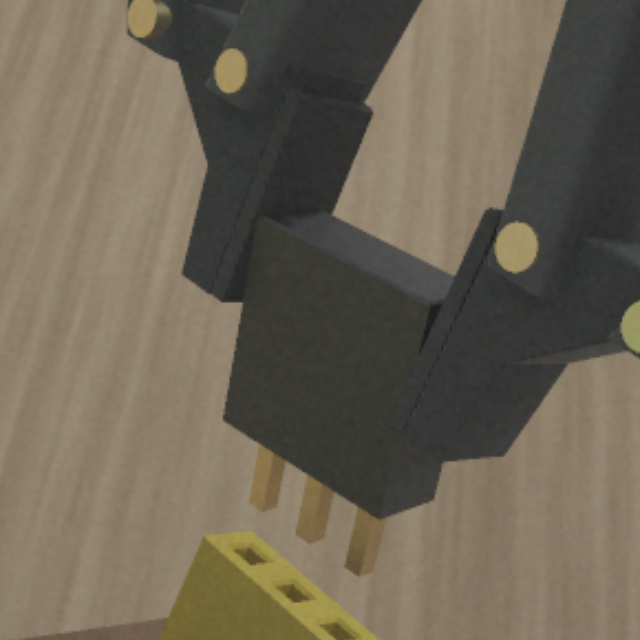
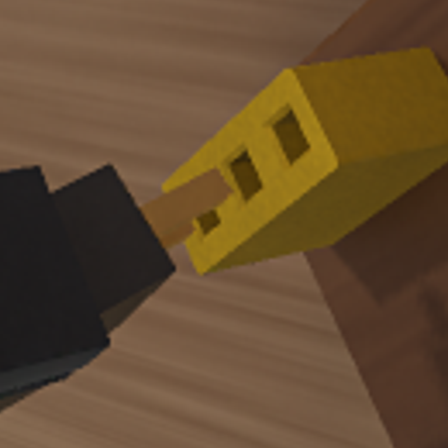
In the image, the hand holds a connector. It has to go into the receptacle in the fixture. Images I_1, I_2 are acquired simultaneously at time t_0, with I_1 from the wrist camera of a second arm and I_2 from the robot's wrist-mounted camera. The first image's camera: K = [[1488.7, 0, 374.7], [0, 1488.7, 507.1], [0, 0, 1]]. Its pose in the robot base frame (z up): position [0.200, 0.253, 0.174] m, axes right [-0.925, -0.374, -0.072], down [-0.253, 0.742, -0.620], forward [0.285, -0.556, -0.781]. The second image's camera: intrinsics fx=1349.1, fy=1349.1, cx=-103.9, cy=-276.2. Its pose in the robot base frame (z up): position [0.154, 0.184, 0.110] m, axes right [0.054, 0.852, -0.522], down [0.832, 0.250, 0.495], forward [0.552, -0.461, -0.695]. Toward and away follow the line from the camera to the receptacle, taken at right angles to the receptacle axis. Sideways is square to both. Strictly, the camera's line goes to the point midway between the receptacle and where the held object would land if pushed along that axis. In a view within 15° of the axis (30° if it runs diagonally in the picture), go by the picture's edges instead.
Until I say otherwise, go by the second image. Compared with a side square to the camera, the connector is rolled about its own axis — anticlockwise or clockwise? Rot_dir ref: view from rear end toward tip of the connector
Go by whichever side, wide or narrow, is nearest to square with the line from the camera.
Anticlockwise
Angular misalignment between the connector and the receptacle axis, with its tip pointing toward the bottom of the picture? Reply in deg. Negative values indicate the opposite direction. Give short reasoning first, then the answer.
Tip at [182, 222]
10 mm back along its center line: [91, 272]
If it were straight, that would be at [84, 242]
The difference has a component of 30.3 px toward the bottom of the picture
At about 13.08 px/mm, that's 30.3 / 13.08 = 2.3 mm
Its rear end leans asin(2.3 / 10) = 13° that way, so its tip points toward the top of the picture
Answer: -13
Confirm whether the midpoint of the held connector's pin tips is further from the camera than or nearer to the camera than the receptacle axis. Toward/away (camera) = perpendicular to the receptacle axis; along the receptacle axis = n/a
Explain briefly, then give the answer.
The second image: tip at [182, 222], receptacle at [242, 176]
The first image: tip at [309, 536], receptacle at [293, 590]
Let g be the gap along the axis, d the offset away from the second image's camera, and s the offset downward in the second image
s ≈ 2.7 mm
In the second image it looks 5.8 mm out along the axis: 0.8 g + 0.59 d - 0.01 s = 5.8
In the first image it looks -1.0 mm across the axis (right is positive): -0.64 d - 0.77 s = -1.0
Solving: g = 8.5 mm, d = -1.7 mm
Answer: Nearer
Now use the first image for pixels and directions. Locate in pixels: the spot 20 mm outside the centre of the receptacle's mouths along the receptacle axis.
[360, 447]
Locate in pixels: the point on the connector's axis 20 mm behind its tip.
[342, 381]
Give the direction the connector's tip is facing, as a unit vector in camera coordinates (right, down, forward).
[-0.20, 0.86, 0.47]
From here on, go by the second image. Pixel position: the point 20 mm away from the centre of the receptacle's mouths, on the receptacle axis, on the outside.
[51, 213]
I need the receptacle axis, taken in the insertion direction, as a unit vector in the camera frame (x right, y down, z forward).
[0.91, -0.02, 0.42]
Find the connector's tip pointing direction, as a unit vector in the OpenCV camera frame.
[0.85, -0.24, 0.46]
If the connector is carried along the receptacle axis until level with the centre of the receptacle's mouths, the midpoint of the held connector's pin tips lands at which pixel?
[262, 205]
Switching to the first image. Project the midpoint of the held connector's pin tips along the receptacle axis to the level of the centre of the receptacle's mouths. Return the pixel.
[281, 597]
